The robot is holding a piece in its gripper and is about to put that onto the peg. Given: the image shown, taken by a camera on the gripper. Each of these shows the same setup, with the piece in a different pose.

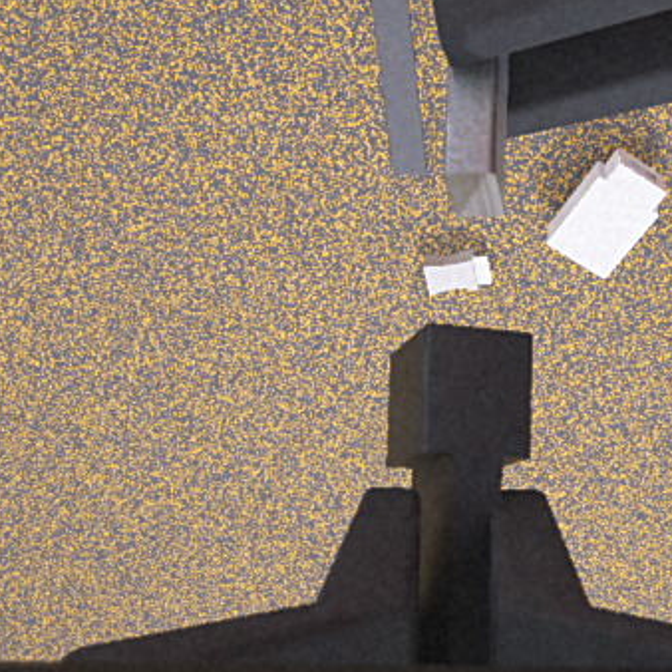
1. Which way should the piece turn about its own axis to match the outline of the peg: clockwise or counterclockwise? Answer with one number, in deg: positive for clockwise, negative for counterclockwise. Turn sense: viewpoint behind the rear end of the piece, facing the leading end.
-25

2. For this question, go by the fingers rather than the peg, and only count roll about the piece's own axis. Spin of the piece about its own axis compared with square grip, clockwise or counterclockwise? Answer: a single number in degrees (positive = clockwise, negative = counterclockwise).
16

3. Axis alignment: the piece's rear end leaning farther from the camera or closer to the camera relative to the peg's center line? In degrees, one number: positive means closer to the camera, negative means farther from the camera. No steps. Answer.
-5

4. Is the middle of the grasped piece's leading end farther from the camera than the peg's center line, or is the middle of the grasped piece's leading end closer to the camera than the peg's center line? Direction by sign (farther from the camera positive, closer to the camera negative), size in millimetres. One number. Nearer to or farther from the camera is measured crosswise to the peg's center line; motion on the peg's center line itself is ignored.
1

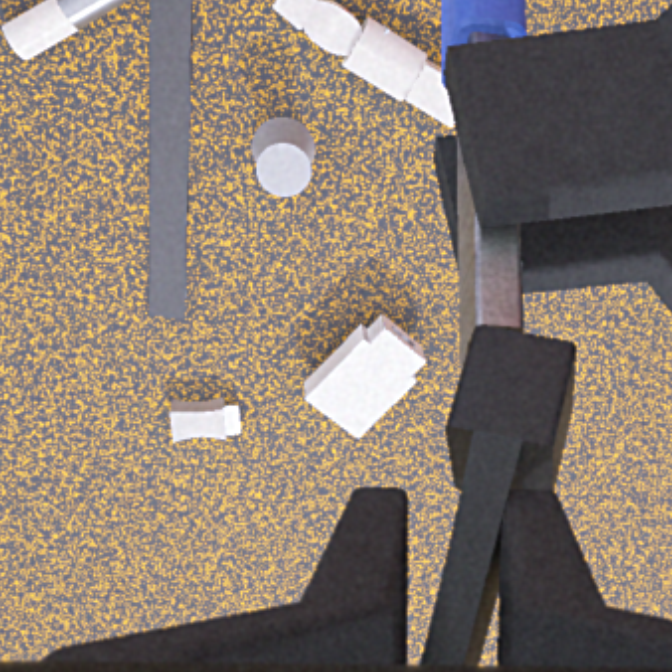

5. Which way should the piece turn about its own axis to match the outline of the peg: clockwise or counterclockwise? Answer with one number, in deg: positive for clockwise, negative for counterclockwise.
14

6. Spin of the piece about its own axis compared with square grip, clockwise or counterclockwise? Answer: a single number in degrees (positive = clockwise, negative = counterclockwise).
-4

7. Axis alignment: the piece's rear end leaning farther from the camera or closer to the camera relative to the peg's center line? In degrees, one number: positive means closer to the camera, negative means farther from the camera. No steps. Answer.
5

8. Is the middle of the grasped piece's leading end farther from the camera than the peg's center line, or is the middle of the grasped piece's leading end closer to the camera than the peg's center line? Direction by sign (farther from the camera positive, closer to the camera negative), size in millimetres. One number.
1

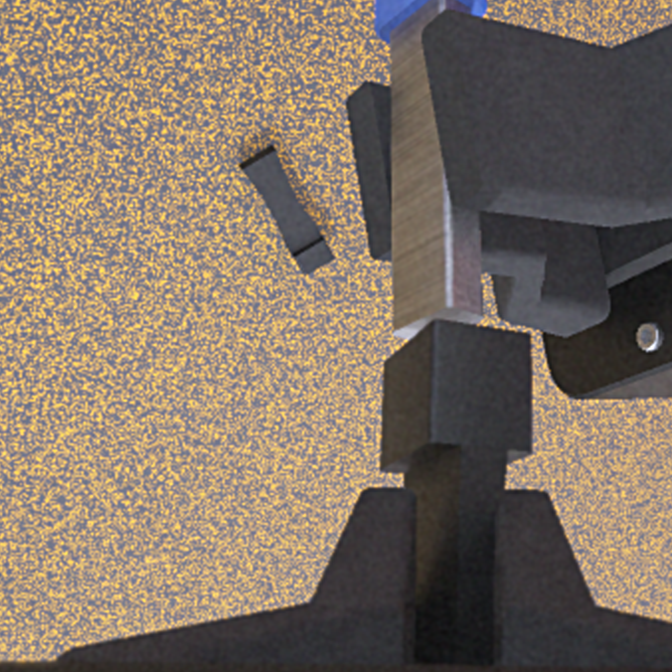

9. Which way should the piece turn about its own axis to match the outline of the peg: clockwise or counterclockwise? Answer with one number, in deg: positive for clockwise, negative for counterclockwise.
20

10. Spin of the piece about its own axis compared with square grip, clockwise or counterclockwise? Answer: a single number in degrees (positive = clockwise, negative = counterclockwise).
22

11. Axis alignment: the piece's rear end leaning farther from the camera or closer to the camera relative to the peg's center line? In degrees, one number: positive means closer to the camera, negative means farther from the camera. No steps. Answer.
-3

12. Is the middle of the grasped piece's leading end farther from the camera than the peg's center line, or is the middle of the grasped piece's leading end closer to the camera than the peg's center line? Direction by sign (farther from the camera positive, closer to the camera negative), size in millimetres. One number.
-5

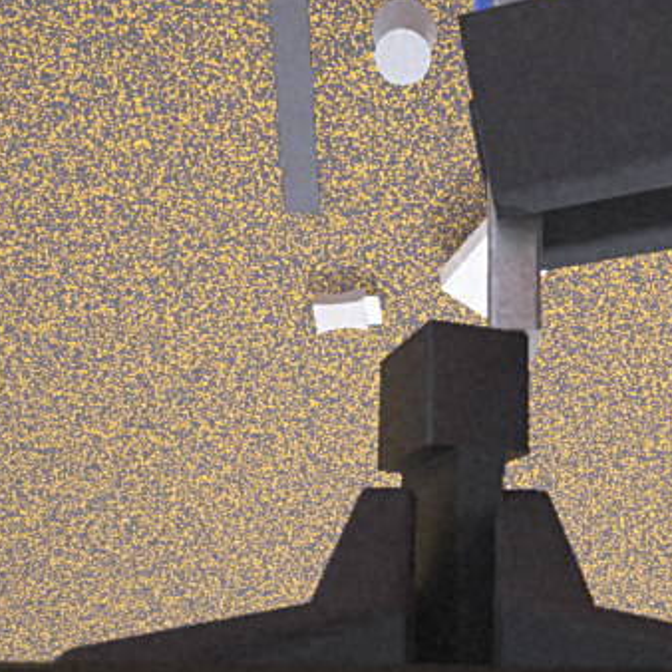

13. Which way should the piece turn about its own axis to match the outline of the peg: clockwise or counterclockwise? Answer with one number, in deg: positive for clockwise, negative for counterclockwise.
-22

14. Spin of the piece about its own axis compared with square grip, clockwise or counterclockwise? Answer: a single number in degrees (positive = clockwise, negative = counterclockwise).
22

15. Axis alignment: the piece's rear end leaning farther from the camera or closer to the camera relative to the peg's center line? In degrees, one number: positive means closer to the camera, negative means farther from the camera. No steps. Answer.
-1

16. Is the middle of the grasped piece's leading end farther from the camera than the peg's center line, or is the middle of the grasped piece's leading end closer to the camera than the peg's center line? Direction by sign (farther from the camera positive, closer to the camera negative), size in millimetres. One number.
0

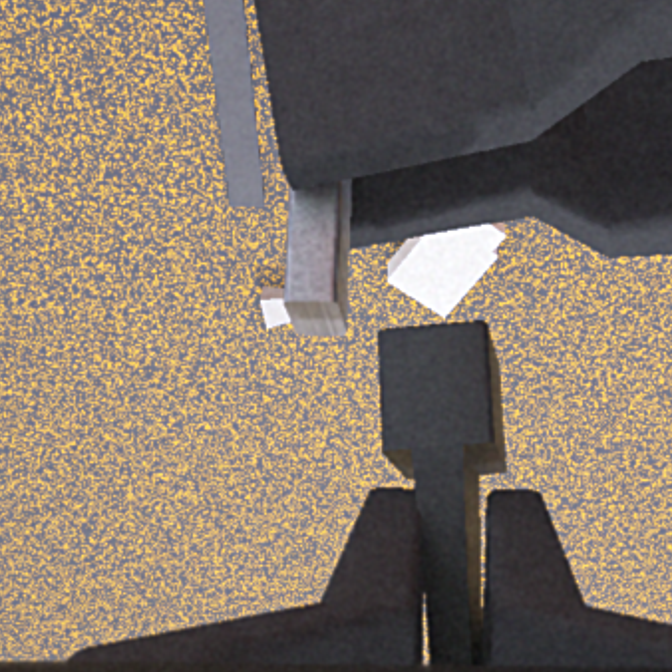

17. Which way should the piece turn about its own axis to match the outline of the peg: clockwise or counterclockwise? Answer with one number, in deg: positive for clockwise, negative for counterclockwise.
7

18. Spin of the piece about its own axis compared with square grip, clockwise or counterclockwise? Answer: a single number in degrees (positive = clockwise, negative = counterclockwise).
-7

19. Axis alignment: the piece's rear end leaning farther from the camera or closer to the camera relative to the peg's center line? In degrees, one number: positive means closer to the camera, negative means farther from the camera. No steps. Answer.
0

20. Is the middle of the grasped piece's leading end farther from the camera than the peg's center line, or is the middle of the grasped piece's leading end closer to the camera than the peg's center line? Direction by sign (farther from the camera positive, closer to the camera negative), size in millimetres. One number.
2

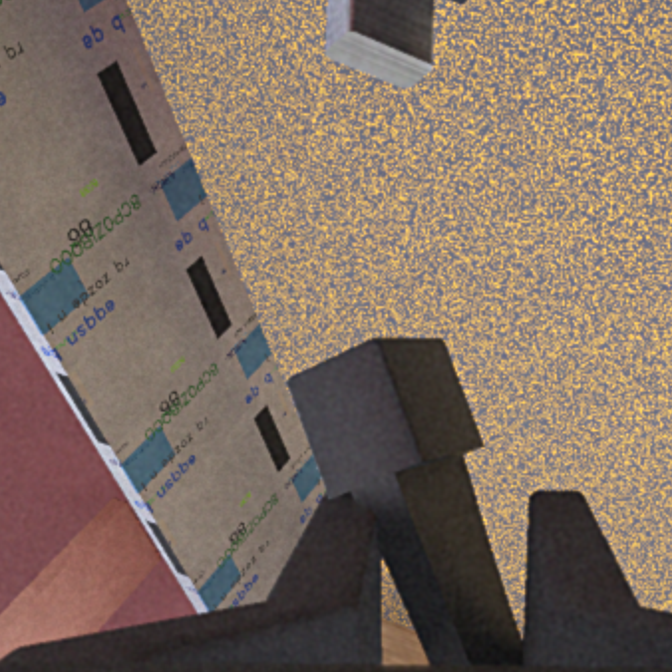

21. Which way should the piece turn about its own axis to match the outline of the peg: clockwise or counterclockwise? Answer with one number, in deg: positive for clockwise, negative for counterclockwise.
-28

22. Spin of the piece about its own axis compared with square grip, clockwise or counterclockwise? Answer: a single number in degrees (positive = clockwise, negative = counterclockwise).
-25

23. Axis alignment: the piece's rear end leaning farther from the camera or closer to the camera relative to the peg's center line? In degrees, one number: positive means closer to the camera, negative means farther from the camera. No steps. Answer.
-7

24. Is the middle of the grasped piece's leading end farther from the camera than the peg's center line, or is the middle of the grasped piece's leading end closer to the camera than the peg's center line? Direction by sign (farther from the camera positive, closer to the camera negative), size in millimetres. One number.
8

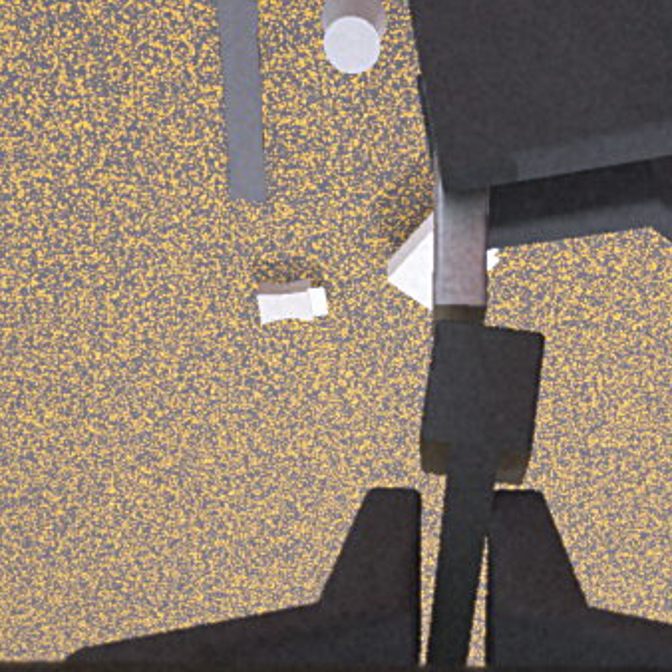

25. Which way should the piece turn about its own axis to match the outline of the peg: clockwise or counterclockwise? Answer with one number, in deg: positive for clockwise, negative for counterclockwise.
3

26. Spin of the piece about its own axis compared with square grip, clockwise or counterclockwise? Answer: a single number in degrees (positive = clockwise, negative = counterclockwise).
0

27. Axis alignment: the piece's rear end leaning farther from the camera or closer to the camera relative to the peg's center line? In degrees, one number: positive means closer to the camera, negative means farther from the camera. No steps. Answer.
1

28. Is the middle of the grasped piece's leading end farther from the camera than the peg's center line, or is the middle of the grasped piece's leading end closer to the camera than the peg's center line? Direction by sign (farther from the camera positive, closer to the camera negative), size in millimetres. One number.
3

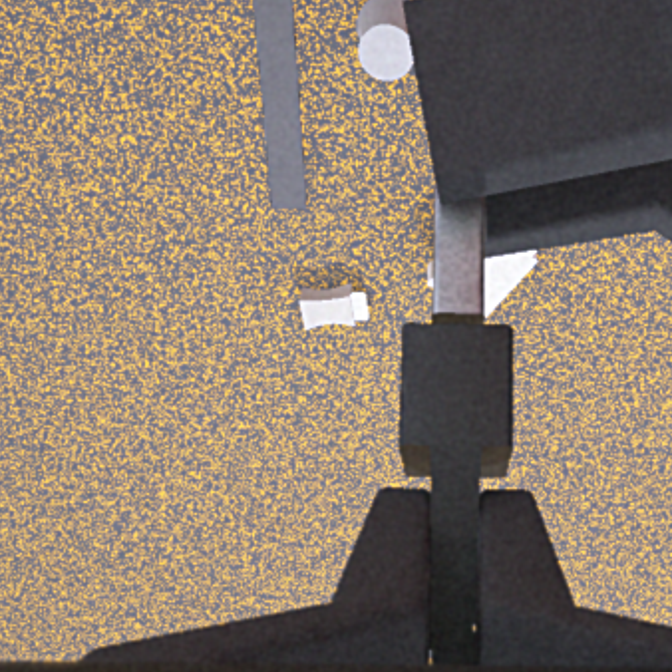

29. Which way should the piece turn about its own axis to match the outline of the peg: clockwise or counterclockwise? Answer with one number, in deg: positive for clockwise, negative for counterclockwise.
0

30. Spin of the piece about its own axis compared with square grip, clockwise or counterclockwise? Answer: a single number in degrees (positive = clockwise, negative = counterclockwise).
0

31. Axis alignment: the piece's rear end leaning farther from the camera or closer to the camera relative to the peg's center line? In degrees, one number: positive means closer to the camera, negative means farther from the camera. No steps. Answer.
0

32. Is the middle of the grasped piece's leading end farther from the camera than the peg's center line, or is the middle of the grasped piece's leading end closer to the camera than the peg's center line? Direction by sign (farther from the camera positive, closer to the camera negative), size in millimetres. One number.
0
